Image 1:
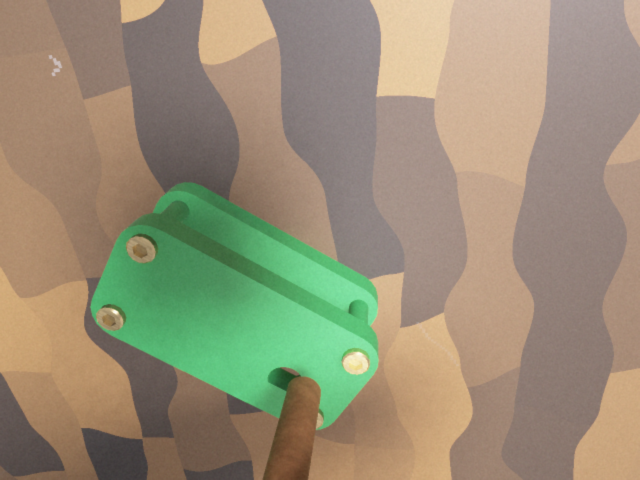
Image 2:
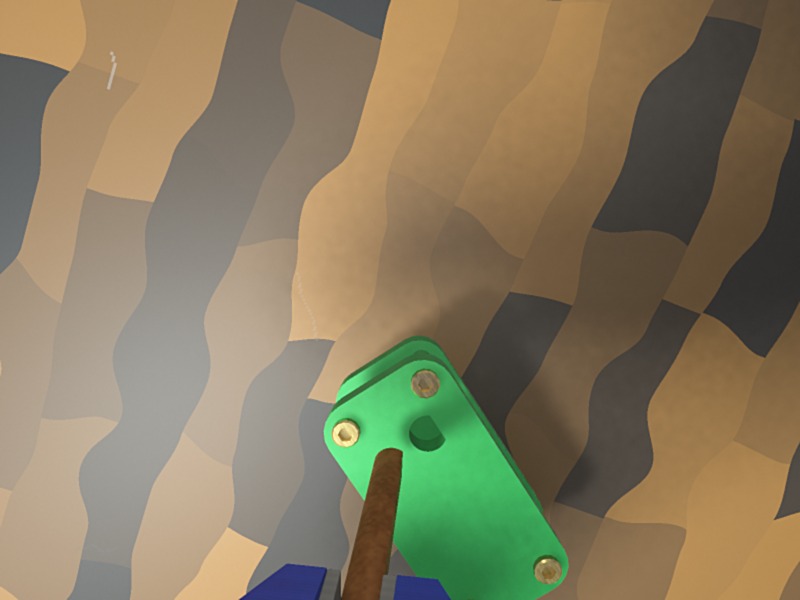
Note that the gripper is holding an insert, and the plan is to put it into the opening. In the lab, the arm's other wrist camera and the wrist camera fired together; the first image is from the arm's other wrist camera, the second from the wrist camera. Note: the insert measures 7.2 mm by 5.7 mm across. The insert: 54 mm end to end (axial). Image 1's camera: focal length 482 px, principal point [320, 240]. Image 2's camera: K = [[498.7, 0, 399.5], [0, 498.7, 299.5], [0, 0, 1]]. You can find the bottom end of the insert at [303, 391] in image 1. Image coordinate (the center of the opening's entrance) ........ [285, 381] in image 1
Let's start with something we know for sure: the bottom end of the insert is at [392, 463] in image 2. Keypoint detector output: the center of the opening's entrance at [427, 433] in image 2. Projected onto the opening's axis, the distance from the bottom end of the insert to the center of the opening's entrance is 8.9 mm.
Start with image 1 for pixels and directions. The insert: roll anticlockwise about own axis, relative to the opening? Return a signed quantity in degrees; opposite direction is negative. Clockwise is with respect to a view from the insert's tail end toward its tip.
-35
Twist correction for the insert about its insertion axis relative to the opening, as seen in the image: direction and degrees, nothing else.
counterclockwise 35°
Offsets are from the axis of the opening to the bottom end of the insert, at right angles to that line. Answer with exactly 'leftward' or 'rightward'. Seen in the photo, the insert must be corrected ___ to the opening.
leftward
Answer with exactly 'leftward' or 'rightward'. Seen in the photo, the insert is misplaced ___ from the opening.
rightward
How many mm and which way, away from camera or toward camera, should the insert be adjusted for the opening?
7 mm away from the camera.
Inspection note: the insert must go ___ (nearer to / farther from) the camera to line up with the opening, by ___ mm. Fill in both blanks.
Farther from, 7 mm
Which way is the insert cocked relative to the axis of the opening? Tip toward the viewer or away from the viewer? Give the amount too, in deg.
Away, 10 degrees
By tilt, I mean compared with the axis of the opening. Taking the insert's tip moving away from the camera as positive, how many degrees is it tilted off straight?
10°
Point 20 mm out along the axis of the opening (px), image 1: [267, 453]
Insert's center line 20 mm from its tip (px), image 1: [289, 460]
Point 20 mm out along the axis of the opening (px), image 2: [433, 478]
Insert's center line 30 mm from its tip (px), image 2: [369, 586]
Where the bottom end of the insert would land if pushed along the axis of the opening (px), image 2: [393, 444]
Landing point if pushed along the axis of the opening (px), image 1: [309, 363]
